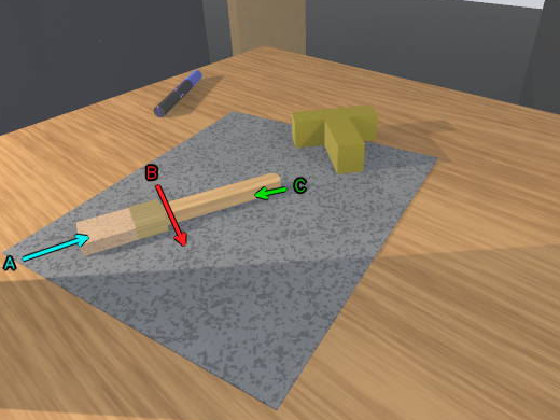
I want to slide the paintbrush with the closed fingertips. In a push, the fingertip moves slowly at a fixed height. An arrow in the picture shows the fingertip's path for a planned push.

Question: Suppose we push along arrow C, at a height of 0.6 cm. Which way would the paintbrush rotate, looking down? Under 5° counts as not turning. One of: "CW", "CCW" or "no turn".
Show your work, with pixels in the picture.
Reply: The push goes from (284, 189) to (257, 195).
In the picture, it goes mostly left.
The center of mass is at (172, 212).
The push's line passes through the center of mass.
Pushing left, through the center of mass, slides it with almost no turn.
Answer: no turn
